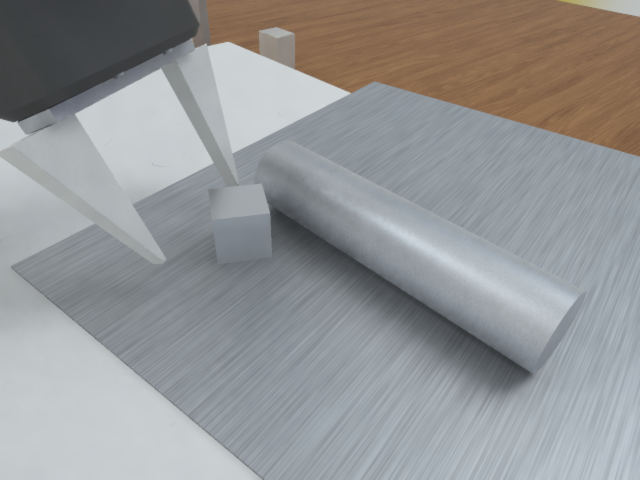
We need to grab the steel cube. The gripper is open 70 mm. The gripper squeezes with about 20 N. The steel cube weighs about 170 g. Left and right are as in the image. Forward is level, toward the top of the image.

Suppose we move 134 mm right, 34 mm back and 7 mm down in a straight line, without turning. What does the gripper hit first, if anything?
The steel rod
